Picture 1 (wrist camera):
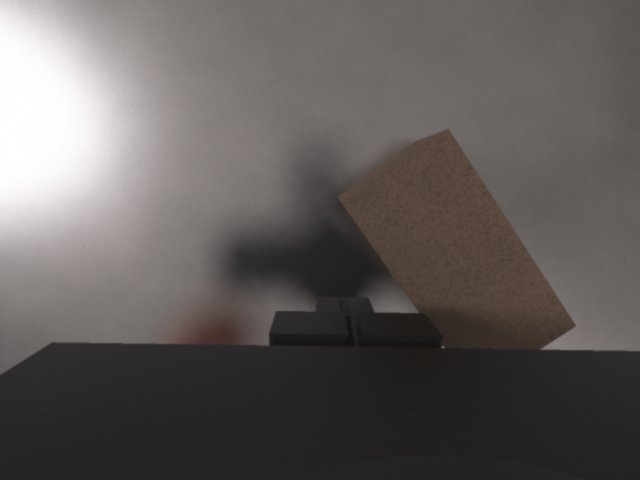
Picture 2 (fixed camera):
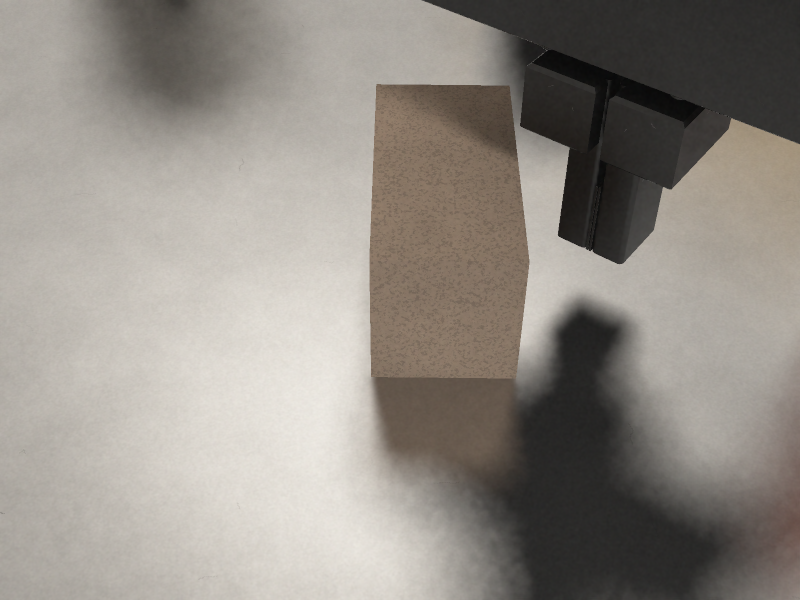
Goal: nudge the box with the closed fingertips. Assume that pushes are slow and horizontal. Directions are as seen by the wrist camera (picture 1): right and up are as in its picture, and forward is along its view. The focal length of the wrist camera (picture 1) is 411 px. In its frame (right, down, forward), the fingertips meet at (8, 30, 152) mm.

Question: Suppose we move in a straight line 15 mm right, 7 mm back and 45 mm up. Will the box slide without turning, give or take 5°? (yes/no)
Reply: no

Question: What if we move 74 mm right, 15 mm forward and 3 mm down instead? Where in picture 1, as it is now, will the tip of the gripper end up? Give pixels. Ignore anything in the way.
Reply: (521, 322)

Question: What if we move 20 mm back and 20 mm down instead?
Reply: (345, 396)

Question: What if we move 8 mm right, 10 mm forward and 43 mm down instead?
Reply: (360, 426)

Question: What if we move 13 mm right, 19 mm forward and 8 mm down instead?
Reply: (370, 333)

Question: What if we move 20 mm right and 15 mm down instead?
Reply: (397, 362)
